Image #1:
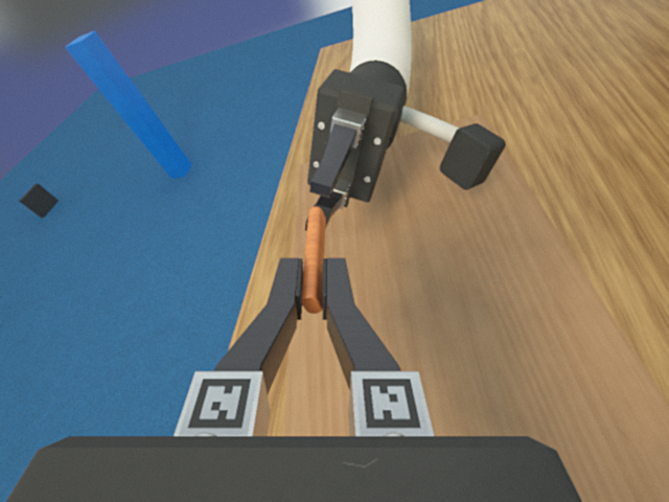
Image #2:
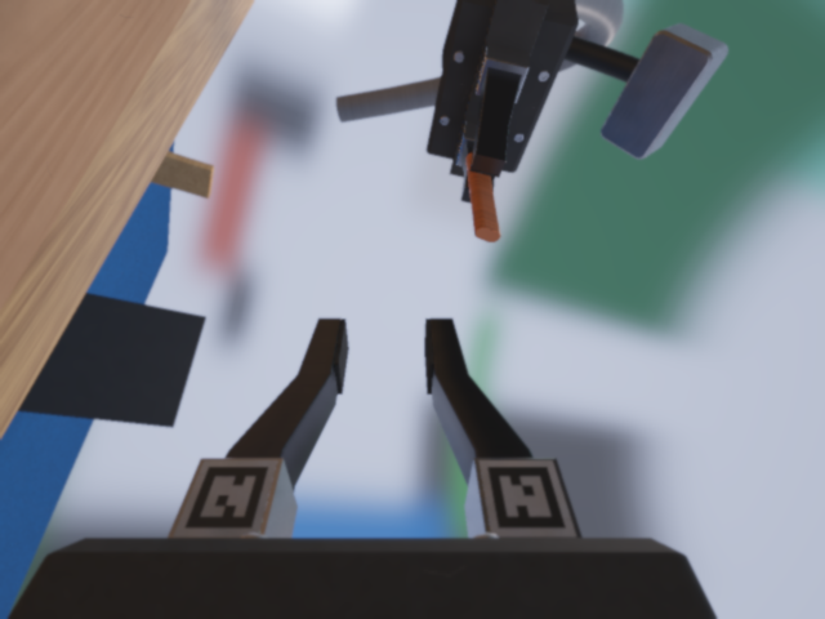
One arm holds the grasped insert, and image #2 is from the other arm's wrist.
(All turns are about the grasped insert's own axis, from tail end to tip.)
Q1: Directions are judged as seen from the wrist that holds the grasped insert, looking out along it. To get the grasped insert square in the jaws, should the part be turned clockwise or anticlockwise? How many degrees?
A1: 17.2 degrees clockwise
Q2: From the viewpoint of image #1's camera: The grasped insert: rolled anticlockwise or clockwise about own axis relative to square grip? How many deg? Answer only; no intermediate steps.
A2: 17.2 degrees anticlockwise
